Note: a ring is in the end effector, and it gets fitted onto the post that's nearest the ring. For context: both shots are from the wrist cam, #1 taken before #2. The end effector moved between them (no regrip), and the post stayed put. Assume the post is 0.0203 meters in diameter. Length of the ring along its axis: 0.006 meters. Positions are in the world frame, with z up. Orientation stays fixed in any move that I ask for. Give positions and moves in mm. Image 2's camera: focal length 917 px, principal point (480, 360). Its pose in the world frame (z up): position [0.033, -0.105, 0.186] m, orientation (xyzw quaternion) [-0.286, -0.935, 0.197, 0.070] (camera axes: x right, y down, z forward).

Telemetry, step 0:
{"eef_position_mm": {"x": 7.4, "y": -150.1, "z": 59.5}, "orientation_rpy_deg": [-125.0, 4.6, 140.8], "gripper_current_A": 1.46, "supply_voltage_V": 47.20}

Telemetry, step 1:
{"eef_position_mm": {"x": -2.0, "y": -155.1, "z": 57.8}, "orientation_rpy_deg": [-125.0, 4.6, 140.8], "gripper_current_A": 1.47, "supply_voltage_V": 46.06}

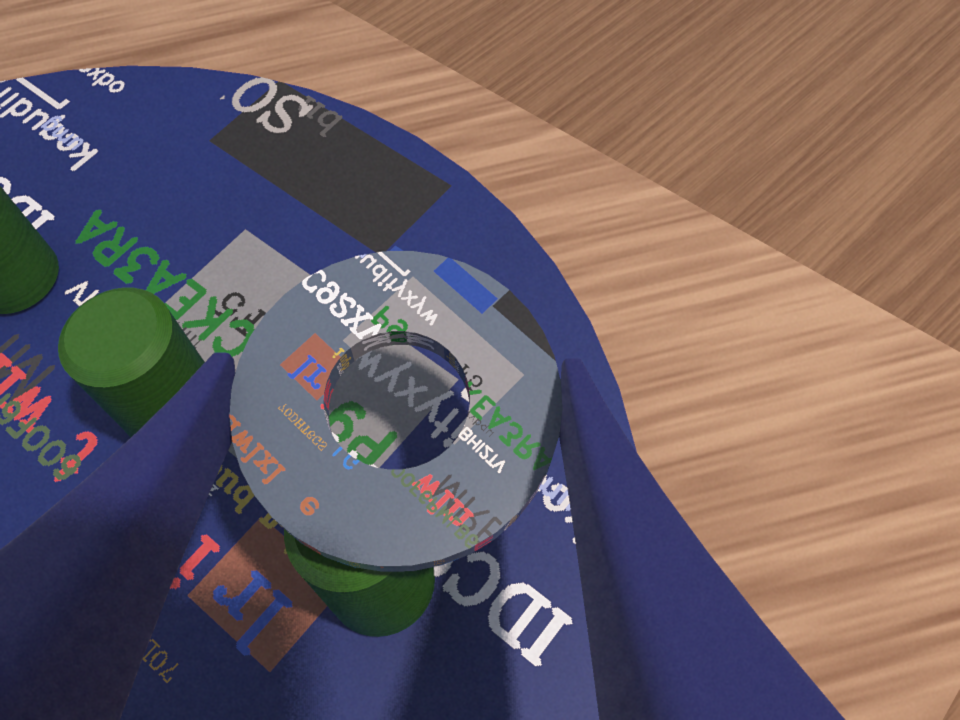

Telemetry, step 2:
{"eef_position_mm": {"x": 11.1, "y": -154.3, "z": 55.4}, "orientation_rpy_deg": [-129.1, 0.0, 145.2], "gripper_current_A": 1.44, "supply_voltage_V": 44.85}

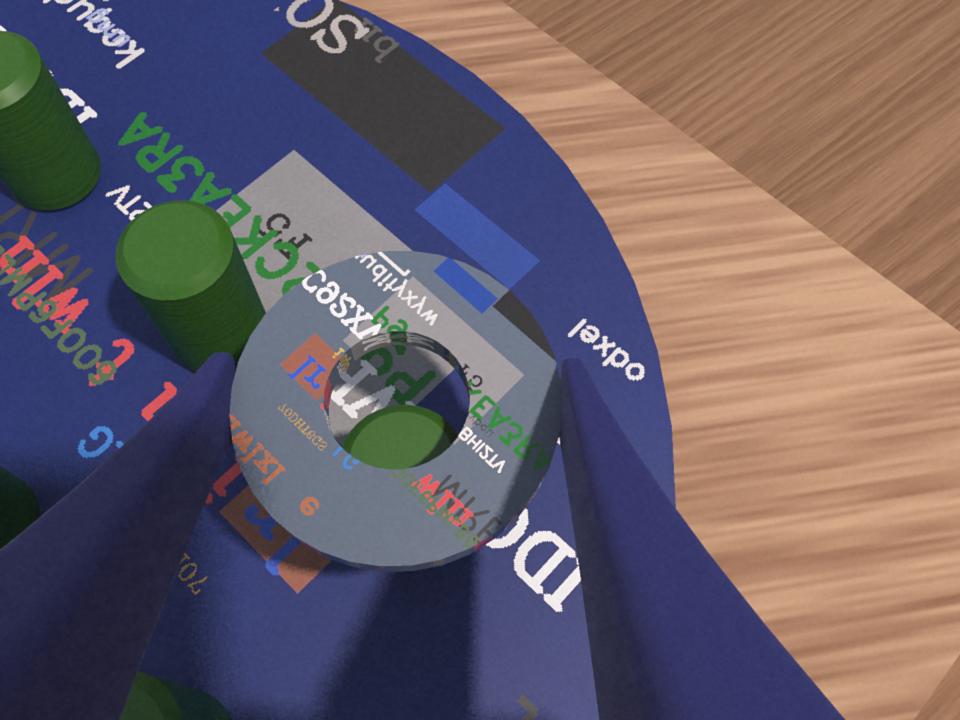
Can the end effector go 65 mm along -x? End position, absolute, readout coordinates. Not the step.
{"x": -53.9, "y": -154.3, "z": 55.4}
